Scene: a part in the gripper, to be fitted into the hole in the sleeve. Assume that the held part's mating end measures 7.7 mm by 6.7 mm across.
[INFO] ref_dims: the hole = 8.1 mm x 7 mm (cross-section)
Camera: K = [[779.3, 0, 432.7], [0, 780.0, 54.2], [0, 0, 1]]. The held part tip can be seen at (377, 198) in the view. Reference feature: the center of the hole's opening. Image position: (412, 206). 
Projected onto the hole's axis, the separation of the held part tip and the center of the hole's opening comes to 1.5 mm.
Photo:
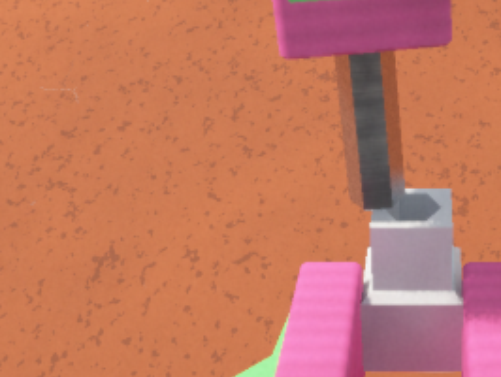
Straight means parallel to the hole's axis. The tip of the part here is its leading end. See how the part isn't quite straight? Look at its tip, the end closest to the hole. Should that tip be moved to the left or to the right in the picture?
Left
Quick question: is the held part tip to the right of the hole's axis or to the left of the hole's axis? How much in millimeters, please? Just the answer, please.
left, 4.7 mm
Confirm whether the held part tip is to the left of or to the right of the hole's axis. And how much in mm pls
left, 4.7 mm
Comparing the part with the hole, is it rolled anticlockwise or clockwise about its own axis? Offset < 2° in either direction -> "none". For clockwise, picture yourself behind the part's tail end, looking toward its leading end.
anticlockwise
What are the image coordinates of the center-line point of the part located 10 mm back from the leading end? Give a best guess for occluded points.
(371, 133)
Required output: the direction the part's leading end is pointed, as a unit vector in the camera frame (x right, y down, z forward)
[0.05, 0.93, 0.36]
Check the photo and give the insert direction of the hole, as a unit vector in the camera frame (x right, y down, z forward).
[0.00, 0.93, 0.37]
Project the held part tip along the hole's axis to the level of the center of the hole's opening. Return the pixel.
(378, 208)
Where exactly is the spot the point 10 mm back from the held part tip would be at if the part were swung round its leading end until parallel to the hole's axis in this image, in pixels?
(375, 133)
